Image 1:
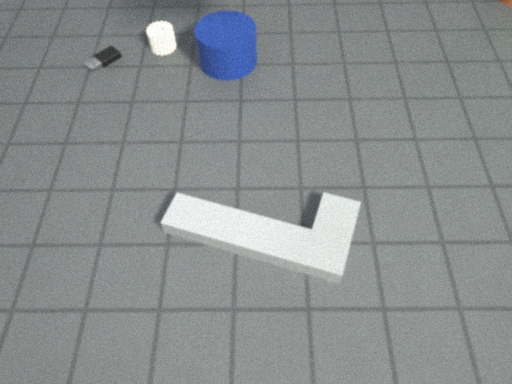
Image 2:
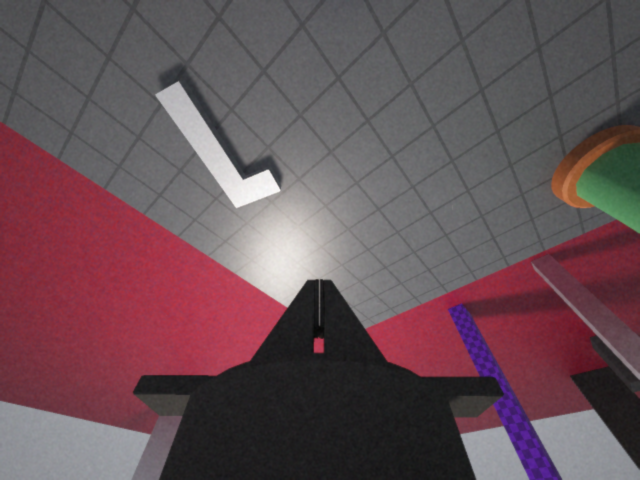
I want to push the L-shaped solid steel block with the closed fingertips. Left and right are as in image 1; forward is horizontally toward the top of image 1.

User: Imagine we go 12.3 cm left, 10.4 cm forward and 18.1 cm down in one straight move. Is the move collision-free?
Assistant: No.
